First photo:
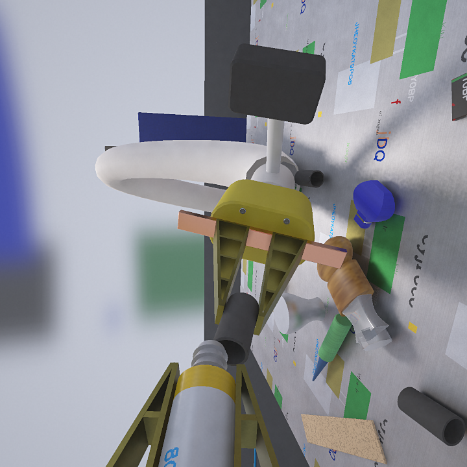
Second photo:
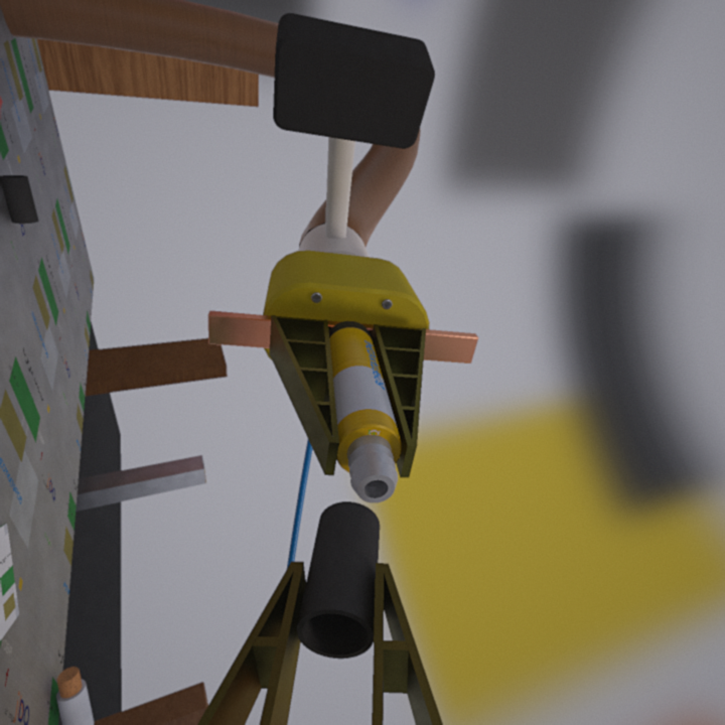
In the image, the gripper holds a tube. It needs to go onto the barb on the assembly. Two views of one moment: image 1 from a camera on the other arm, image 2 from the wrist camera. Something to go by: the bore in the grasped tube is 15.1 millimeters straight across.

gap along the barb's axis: 6.2 mm
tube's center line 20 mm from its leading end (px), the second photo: (341, 583)
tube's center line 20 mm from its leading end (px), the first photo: (238, 322)
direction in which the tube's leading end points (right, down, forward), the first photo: [-0.22, 0.43, -0.88]
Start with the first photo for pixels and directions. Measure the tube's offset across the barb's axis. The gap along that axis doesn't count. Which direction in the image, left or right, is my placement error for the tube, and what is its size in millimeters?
Right, 8.1 mm
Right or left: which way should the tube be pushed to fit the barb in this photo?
It should be pushed to the left.
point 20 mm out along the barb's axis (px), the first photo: (215, 317)
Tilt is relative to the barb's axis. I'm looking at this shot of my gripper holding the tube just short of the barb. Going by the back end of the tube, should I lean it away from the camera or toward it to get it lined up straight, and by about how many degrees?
Away from the camera, 2°
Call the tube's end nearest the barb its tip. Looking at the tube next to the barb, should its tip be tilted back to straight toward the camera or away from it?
Its tip should be tilted back toward the camera.
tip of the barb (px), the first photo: (211, 349)
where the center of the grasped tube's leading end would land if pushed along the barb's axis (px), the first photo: (228, 363)
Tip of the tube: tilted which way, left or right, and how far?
11° to the left
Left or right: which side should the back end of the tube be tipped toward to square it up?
Left
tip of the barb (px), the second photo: (376, 489)
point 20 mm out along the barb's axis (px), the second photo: (386, 544)
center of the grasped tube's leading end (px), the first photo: (229, 352)
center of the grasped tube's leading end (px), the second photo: (349, 523)
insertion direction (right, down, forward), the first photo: [-0.03, 0.43, -0.90]
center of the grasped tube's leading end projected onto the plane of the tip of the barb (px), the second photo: (347, 507)
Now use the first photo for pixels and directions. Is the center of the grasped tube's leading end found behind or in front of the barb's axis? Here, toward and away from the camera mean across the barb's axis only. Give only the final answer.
behind
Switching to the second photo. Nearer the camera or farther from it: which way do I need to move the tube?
Nearer the camera.
